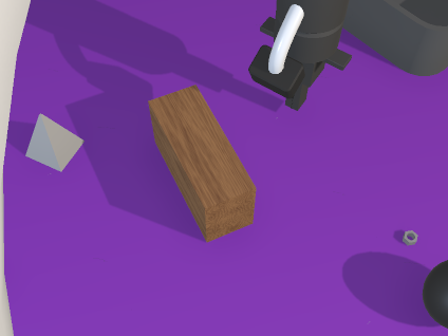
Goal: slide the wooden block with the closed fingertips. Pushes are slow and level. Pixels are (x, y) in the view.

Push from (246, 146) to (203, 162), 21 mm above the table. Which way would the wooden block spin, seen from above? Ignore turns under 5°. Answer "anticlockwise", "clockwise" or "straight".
anticlockwise
